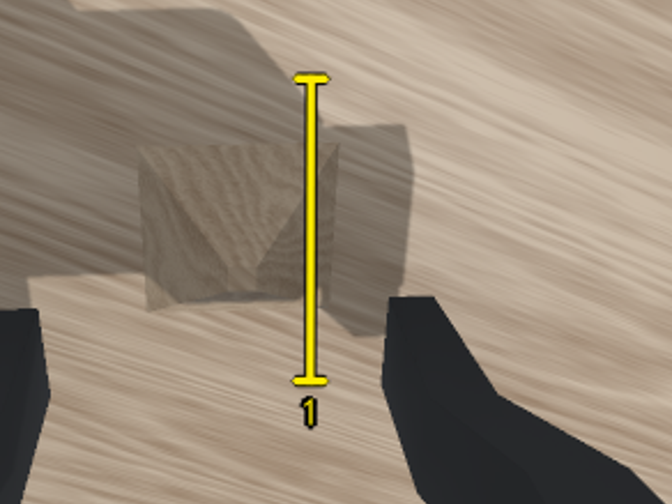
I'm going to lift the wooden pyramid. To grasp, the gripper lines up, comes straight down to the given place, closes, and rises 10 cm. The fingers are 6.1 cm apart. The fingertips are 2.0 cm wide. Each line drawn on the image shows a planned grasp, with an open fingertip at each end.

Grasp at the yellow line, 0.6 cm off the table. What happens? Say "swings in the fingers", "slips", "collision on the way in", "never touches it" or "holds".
slips
